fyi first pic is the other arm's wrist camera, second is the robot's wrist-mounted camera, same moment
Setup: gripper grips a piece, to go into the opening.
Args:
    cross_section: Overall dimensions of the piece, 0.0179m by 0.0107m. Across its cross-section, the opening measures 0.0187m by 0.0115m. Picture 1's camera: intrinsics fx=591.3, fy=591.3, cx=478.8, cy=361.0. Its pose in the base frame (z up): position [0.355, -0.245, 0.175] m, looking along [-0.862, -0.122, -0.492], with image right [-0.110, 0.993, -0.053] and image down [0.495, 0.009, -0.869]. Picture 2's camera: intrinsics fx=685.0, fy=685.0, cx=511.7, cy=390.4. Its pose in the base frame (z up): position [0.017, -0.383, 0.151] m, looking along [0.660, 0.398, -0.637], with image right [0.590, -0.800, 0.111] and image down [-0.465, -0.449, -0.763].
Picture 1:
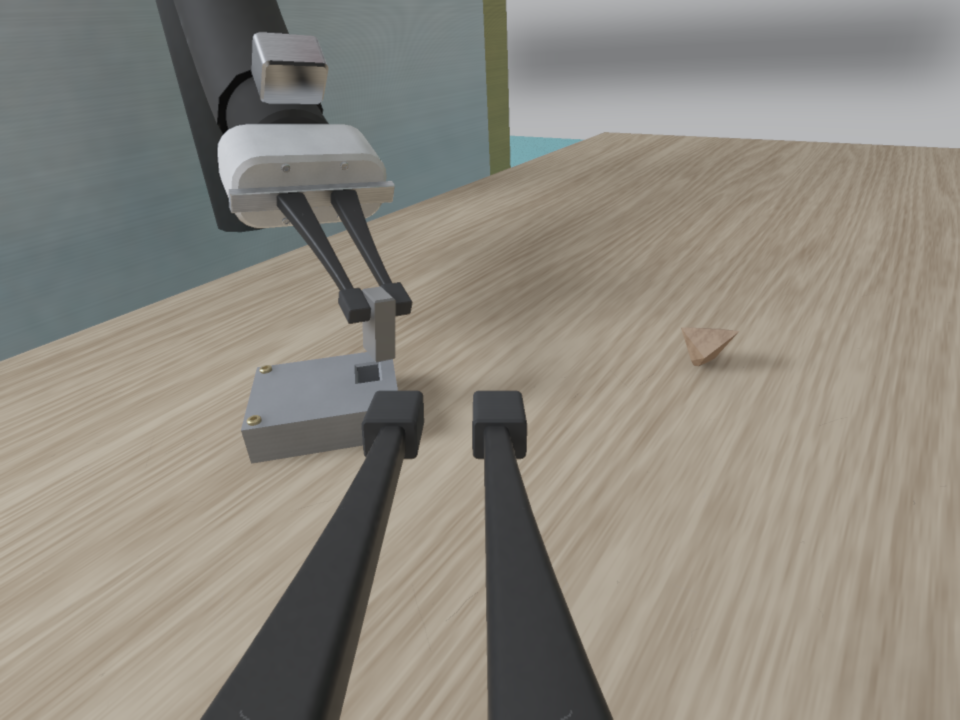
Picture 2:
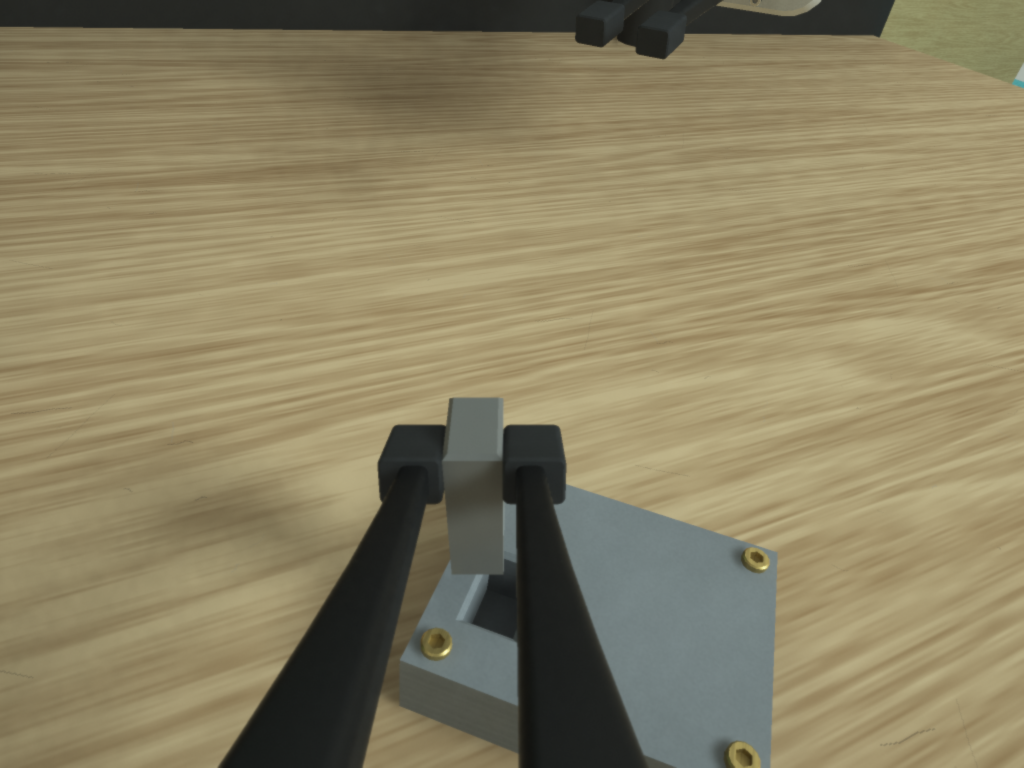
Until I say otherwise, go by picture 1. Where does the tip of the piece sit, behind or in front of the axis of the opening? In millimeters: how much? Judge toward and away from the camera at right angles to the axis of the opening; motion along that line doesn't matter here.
2.4 mm in front
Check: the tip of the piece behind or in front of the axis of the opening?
In front
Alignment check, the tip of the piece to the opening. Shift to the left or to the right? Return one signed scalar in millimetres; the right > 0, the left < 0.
-7.2
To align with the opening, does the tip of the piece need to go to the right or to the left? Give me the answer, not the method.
Left
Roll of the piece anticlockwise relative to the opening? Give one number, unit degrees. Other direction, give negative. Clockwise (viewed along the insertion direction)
18
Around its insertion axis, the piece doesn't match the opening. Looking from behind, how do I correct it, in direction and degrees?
Clockwise by 18°
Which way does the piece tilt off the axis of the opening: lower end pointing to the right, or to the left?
Left
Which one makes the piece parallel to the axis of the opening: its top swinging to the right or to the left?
Left
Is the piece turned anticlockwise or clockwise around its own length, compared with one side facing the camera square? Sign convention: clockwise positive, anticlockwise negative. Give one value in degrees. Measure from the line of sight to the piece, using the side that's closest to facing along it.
-21
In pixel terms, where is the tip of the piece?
x=379, y=354
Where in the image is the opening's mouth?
x=368, y=372
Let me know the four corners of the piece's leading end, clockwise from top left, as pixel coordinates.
x=365, y=349, x=381, y=346, x=393, y=359, x=376, y=362
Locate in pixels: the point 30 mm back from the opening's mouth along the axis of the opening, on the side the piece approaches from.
x=359, y=320
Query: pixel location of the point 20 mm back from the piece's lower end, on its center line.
x=378, y=318
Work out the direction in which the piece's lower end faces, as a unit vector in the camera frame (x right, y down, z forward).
[-0.06, 0.88, 0.47]
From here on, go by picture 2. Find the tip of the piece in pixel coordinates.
x=479, y=543
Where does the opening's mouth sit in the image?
x=502, y=591
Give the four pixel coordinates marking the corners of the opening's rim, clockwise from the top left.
x=492, y=551, x=539, y=567, x=513, y=636, x=462, y=617
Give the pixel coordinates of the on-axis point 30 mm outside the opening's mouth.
x=518, y=502
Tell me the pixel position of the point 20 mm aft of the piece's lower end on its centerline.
x=476, y=476
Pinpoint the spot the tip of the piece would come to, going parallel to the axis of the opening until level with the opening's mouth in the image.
x=475, y=572
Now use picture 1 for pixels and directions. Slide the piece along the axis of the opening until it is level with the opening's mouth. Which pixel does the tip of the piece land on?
x=382, y=372
